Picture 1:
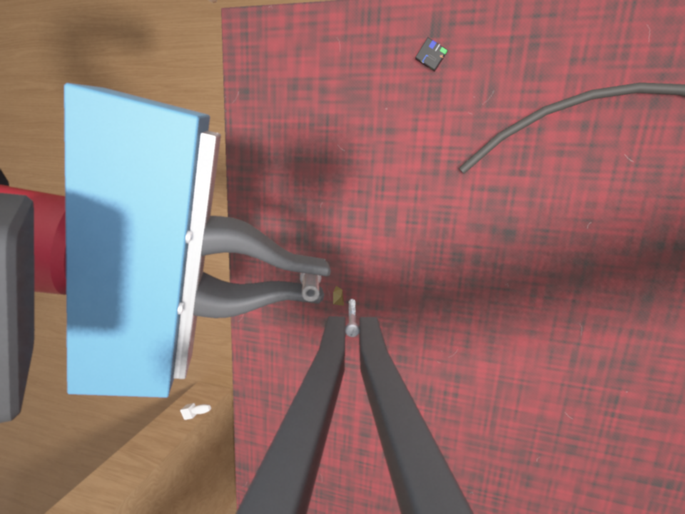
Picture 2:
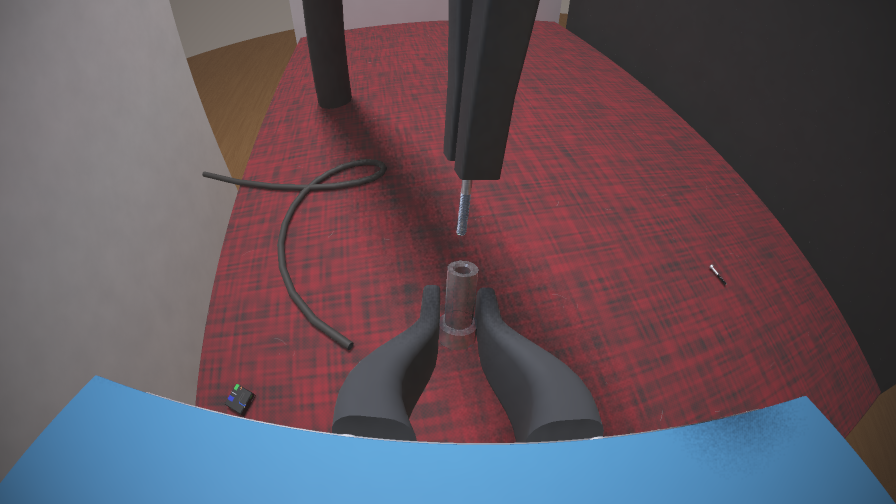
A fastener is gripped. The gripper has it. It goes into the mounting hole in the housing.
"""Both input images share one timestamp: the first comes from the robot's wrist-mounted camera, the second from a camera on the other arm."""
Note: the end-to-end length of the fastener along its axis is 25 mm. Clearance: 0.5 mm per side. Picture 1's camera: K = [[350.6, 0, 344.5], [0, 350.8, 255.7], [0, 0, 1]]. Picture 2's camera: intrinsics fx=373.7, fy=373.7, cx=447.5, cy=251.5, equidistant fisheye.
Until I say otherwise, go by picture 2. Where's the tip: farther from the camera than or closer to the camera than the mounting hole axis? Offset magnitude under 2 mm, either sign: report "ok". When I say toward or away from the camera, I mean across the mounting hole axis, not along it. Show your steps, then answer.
Picture 2: tip at (461, 233), mounting hole at (463, 268)
Picture 1: tip at (352, 301), mounting hole at (310, 293)
Let g be the gap along the axis, d the offset away from picture 2's camera, and s the offset to the right in picture 2
s ≈ -1.3 mm
In picture 2 it looks 10.5 mm out along the axis: 0.86 g + 0.51 d = 10.5
In picture 1 it looks 19.5 mm across the axis (right is positive): 0.96 d - 0.28 s = 19.5
Solving: g = 0.4 mm, d = 19.9 mm
Answer: Farther
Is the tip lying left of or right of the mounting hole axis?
Left
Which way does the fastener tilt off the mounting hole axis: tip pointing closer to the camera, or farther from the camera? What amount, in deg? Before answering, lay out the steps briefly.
If it were straight, the fastener would be seen about 64° from end-on
It's seen about 59° from end-on
Its tail end leans 64 - 59 = 5° closer to the camera, so its tip points farther from the camera
Answer: Farther, 5°
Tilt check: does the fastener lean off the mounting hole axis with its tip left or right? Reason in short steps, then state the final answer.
Tip at (461, 233)
10 mm back along its center line: (464, 203)
If it were straight, that would be at (463, 202)
The difference has a component of 1.2 px right
At about 3.48 px/mm, that's 1.2 / 3.48 = 0.3 mm
Its tail end leans asin(0.3 / 10) = 2° that way, so its tip points left
Answer: Left
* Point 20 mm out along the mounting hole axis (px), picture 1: (310, 316)
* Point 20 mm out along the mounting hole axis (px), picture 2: (469, 193)
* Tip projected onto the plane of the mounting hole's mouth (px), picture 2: (461, 234)
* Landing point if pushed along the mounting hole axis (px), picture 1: (351, 301)
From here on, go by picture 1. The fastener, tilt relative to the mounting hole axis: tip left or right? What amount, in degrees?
Right, 6°
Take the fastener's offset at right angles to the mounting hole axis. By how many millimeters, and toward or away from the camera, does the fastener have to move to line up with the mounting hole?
6.8 mm toward the camera.
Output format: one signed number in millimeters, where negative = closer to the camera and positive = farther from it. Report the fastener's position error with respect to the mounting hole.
6.8
